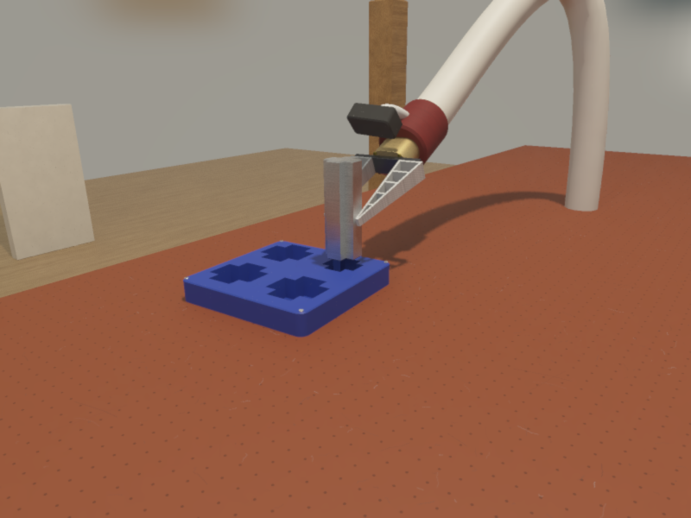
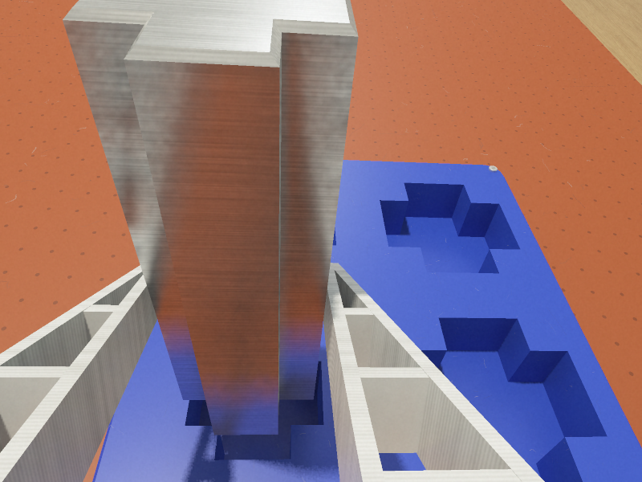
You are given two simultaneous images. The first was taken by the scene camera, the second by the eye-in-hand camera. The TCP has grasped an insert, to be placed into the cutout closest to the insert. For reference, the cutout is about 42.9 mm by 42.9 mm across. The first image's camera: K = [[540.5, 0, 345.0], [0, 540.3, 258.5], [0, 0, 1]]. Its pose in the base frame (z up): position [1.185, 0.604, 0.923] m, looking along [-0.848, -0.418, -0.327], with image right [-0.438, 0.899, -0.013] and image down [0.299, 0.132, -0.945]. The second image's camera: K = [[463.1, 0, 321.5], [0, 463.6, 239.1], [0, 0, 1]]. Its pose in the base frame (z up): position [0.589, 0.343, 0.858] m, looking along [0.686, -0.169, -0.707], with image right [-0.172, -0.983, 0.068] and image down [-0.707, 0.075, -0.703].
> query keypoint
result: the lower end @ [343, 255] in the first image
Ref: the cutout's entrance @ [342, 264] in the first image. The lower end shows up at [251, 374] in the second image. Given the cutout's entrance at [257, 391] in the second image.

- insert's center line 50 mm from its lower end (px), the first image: [343, 212]
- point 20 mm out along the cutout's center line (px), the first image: [342, 248]
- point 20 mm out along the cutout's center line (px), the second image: [255, 359]
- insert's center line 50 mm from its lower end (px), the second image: [242, 268]
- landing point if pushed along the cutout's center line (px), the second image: [252, 391]
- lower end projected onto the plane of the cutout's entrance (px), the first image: [343, 264]
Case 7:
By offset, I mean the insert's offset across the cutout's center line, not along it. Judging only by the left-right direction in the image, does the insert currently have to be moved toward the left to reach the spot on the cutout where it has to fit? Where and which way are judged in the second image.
No
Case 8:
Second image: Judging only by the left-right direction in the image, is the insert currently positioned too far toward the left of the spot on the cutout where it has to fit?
Yes
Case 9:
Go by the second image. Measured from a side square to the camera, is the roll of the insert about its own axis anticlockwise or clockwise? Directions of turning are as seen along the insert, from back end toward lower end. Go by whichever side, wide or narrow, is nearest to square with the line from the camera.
clockwise
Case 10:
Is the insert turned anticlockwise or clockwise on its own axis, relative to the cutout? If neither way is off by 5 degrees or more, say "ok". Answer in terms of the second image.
ok
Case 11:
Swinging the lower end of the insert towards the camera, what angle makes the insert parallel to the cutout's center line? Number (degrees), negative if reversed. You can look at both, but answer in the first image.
0
